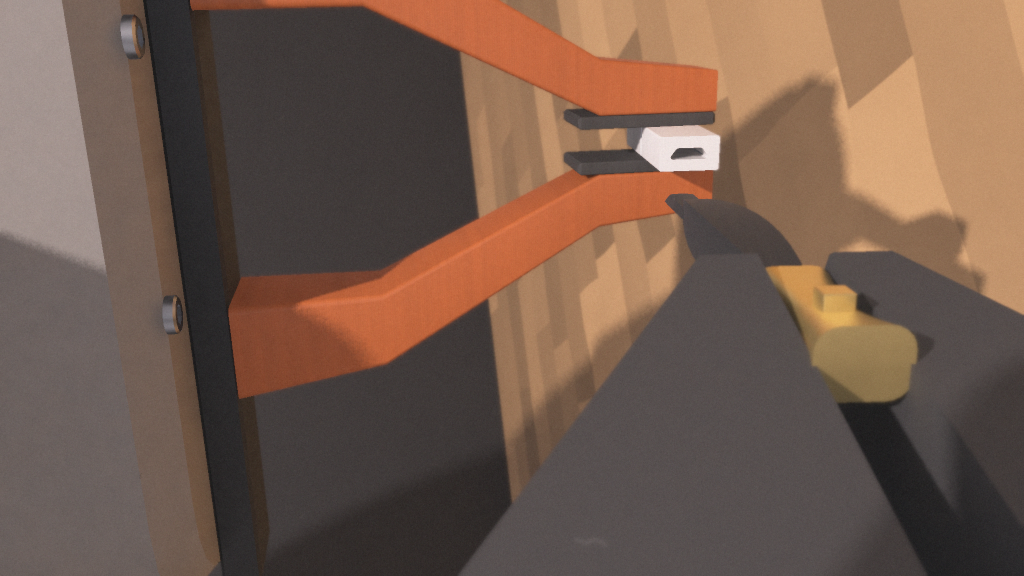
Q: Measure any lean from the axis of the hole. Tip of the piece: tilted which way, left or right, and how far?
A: 3° to the right
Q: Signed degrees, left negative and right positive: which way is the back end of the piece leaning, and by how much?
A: -3°
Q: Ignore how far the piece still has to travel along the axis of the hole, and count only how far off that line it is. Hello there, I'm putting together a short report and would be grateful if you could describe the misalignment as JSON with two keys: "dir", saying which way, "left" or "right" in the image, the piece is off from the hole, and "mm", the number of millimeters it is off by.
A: {"dir": "left", "mm": 1.1}
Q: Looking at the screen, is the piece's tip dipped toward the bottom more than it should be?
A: Yes
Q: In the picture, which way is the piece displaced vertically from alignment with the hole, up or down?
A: Down
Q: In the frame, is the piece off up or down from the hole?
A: down
